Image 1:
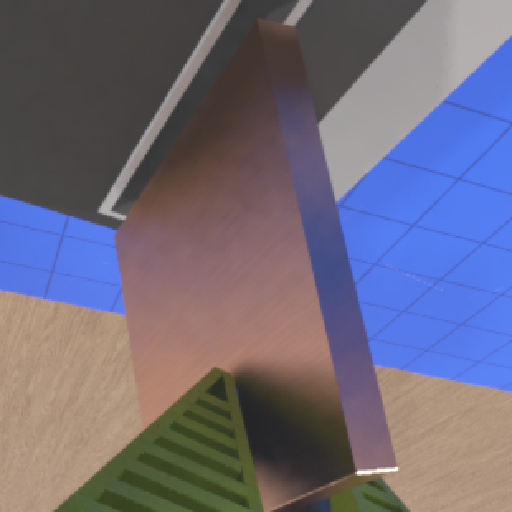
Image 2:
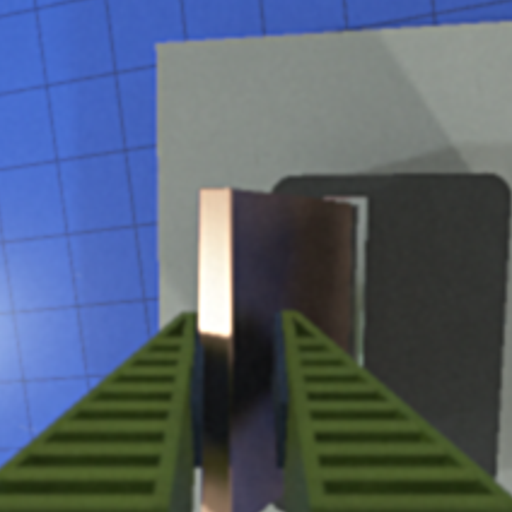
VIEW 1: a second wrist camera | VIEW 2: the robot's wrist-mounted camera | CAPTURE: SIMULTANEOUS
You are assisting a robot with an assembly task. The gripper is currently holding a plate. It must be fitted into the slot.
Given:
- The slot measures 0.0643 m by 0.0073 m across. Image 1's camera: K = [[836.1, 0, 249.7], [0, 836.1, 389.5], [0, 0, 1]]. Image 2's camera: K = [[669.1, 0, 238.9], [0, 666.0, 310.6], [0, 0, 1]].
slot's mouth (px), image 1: x=188, y=123
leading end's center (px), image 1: x=188, y=147
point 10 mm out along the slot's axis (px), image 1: x=184, y=170
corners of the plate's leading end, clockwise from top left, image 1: x=256, y=17, x=294, y=25, x=142, y=236, x=113, y=234
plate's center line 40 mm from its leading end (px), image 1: x=228, y=365
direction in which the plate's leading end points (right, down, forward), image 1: [-0.18, -0.95, 0.27]
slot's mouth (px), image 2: x=341, y=325
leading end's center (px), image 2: x=337, y=322
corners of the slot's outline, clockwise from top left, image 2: x=330, y=204, x=358, y=204, x=352, y=440, x=325, y=438
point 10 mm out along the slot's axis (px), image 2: x=338, y=330
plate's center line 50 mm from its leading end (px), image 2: x=252, y=353
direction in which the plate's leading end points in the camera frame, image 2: [0.46, -0.11, 0.88]
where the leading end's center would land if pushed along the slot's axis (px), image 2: x=338, y=320
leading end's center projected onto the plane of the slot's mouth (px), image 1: x=190, y=128

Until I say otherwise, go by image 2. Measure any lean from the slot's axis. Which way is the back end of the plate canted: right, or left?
It's canted left.

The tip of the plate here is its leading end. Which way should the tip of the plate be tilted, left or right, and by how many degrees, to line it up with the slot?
Left, 14 degrees

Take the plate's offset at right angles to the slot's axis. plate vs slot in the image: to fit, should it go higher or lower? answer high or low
low

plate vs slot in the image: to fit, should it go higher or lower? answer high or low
low

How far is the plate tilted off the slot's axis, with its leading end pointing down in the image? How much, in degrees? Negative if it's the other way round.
0

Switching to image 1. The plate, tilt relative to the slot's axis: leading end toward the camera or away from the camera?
toward

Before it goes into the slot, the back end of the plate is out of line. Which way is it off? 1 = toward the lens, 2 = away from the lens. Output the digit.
2
